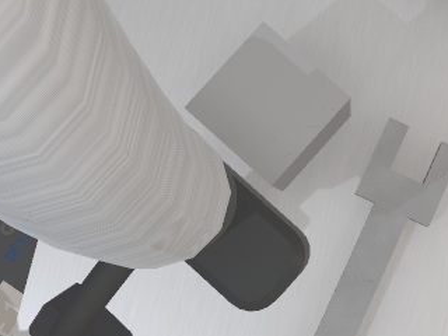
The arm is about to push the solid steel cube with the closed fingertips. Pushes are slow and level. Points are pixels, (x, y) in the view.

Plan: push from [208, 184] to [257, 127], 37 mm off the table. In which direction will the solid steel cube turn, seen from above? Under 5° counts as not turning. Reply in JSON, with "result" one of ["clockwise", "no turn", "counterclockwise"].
{"result": "no turn"}
